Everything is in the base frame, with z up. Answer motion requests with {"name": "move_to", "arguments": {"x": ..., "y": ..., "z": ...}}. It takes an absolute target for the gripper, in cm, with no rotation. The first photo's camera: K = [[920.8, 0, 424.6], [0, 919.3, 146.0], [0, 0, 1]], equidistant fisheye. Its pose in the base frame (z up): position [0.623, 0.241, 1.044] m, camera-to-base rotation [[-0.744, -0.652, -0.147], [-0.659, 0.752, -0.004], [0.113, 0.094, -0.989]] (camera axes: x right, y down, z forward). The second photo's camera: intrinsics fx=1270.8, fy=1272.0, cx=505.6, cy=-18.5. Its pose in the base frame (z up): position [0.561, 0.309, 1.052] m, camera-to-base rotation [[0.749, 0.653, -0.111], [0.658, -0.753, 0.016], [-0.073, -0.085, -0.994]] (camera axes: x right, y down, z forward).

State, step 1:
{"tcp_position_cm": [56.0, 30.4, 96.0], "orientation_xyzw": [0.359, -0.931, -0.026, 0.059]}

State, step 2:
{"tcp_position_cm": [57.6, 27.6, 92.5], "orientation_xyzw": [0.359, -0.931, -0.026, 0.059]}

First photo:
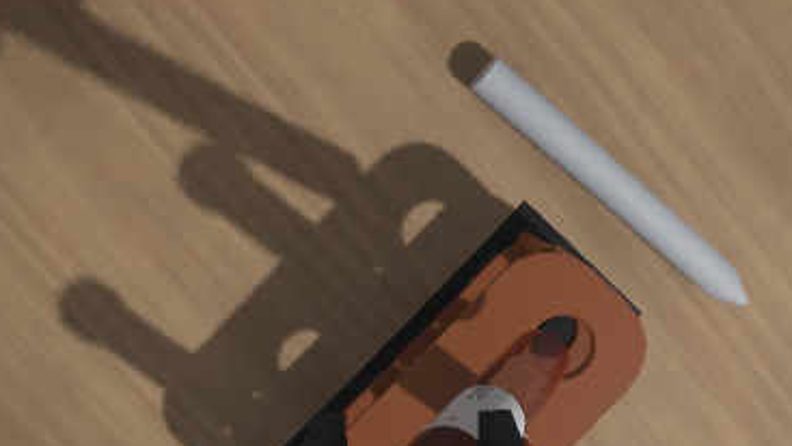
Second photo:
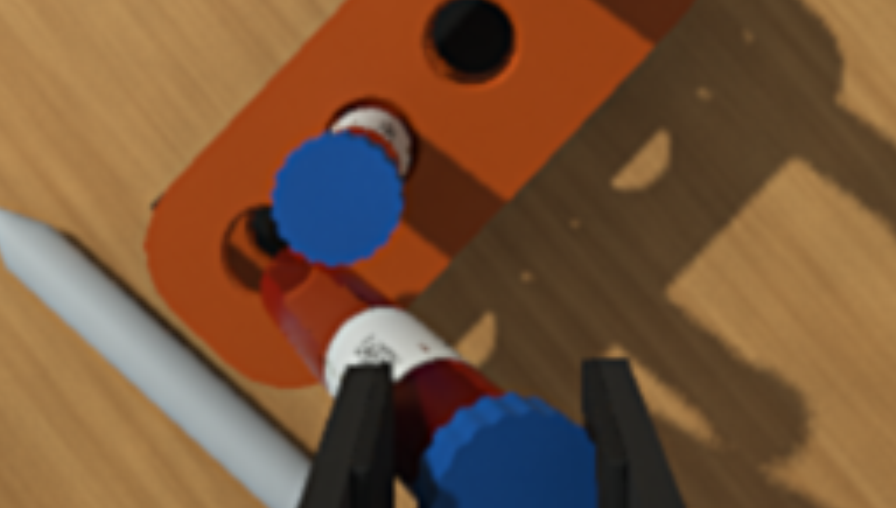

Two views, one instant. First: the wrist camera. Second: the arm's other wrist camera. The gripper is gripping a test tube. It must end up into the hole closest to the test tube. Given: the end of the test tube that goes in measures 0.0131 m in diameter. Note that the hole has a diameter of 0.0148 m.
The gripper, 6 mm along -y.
{"name": "move_to", "arguments": {"x": 57.6, "y": 27.0, "z": 92.5}}
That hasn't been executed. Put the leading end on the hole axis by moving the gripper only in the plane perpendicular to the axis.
{"name": "move_to", "arguments": {"x": 56.9, "y": 27.2, "z": 92.6}}
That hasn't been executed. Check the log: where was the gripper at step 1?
[56.0, 30.4, 96.0]
